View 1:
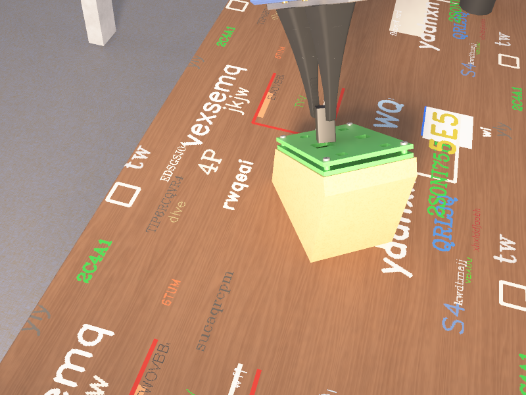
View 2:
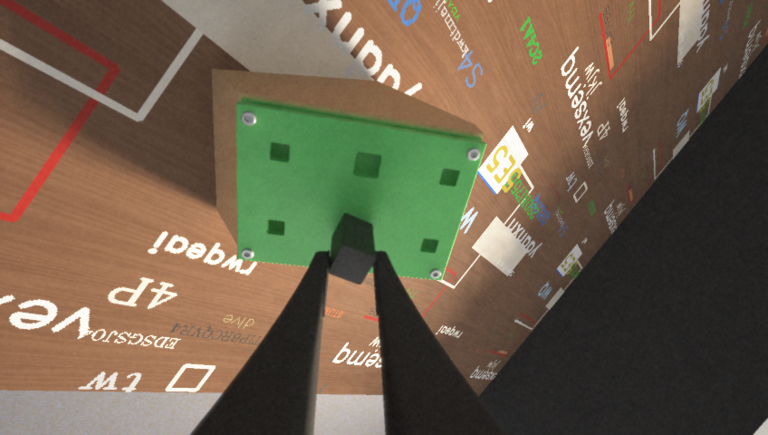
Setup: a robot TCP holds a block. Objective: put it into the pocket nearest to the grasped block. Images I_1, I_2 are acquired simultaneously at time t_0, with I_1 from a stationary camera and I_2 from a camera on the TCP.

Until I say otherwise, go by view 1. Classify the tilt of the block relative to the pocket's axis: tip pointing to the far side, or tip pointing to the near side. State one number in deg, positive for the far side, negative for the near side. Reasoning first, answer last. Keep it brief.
If it were straight, the block would be seen about 76° from end-on
It's seen about 77° from end-on
Its back end leans 77 - 76 = 1° to the far side, so its tip points to the near side
Final answer: -1

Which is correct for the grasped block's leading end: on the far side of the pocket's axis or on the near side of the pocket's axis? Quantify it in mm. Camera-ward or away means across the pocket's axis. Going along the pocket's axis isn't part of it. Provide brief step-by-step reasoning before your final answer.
View 1: tip at (326, 140), pocket at (322, 144)
View 2: tip at (352, 231), pocket at (355, 237)
Let g be the gap along the axis, d the offset away from view 1's camera, and s the offset to the right in view 1
s ≈ 3.9 mm
In view 1 it looks 3.6 mm out along the axis: 0.97 g + 0.25 d = 3.6
In view 2 it looks -1.4 mm across the axis (right is positive): -0.85 d + 0.52 s = -1.4
Solving: g = 2.7 mm, d = 4.0 mm
Final answer: Far side, 4.0 mm

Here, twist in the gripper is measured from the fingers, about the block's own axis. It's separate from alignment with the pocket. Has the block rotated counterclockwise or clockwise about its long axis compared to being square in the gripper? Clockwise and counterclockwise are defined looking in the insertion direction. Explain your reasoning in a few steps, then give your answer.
Across its tip, its midline runs from (317, 141) to (335, 139)
Square in the fingers, that would run from (318, 142) to (333, 139)
So it's rolled about 26° clockwise
Final answer: Clockwise

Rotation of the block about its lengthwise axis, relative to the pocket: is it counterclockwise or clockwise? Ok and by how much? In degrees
Clockwise, 17°

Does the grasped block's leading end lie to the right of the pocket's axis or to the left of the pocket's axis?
Right

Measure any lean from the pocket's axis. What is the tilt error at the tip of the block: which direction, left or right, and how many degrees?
Left, 2°
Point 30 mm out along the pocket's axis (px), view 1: (319, 112)
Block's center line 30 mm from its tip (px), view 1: (324, 107)
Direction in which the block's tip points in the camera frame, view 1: [0.08, 0.95, 0.31]
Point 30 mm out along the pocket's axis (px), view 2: (355, 272)
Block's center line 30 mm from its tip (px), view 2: (352, 264)
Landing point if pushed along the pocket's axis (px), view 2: (352, 228)
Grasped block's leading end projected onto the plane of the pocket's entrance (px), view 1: (326, 143)
